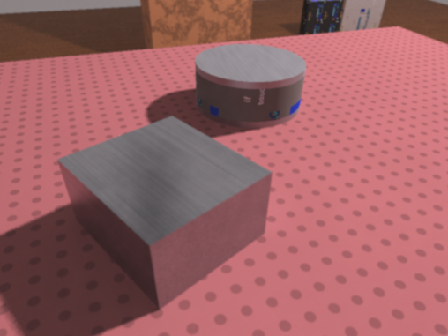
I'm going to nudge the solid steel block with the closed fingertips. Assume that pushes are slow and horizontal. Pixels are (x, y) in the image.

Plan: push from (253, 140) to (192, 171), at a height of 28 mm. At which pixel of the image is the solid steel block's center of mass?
(166, 198)

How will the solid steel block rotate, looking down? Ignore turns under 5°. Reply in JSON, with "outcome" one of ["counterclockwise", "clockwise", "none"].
{"outcome": "none"}
